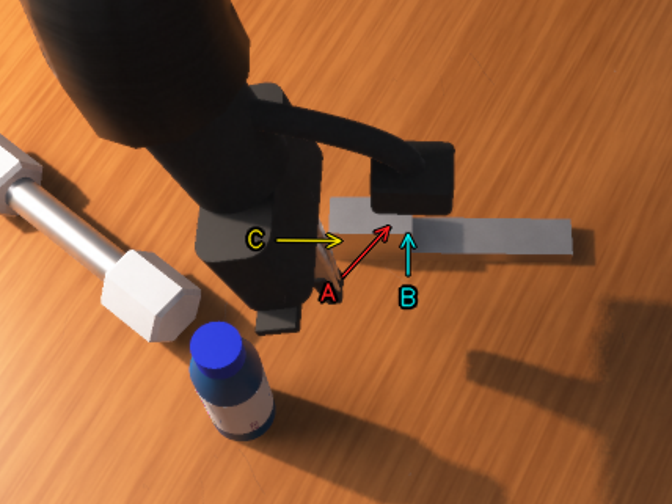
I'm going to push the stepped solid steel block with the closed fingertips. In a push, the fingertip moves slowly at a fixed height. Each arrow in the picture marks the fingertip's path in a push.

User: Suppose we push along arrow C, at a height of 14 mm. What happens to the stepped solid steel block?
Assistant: It slides along with almost no turn.
